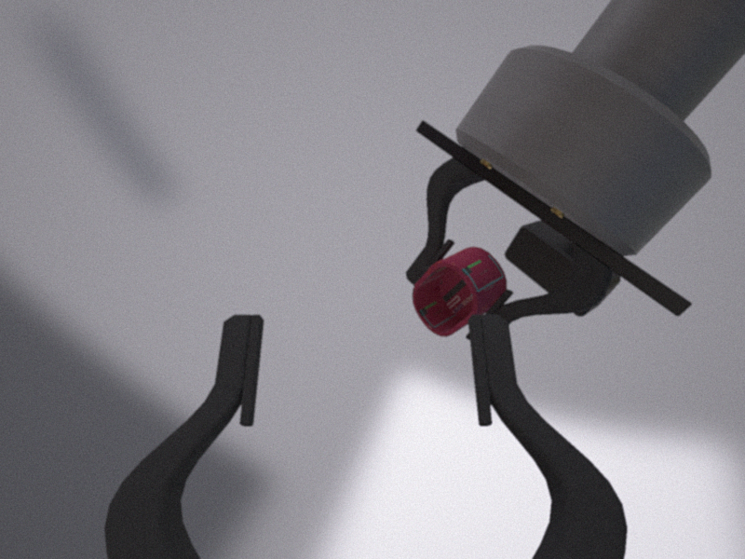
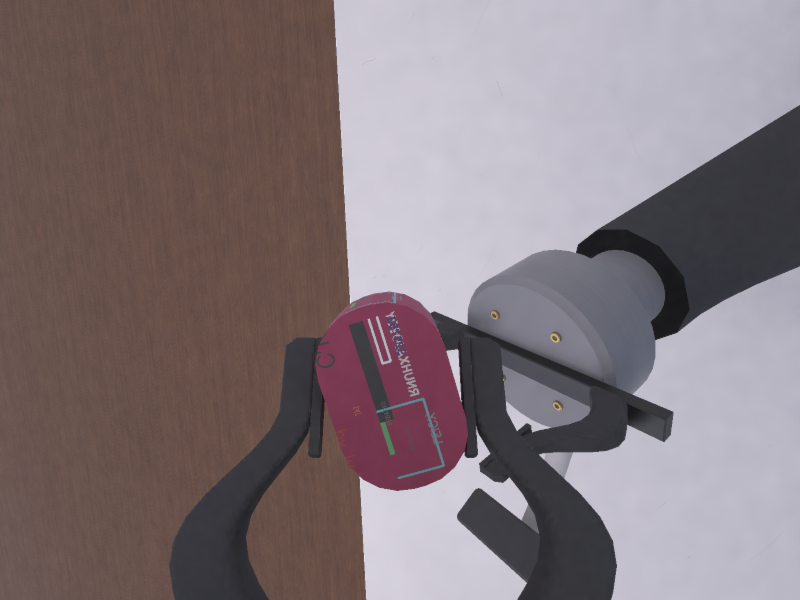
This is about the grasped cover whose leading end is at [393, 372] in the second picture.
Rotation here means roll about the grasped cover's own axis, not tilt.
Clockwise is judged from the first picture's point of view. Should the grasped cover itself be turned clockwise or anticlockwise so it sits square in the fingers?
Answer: Anticlockwise

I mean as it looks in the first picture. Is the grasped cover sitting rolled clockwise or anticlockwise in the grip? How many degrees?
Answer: 17° clockwise

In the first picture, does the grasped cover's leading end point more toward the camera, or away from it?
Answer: Toward

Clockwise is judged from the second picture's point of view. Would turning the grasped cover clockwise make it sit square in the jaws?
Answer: Yes

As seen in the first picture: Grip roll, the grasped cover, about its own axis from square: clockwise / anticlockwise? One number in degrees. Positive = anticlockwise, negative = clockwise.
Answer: -17
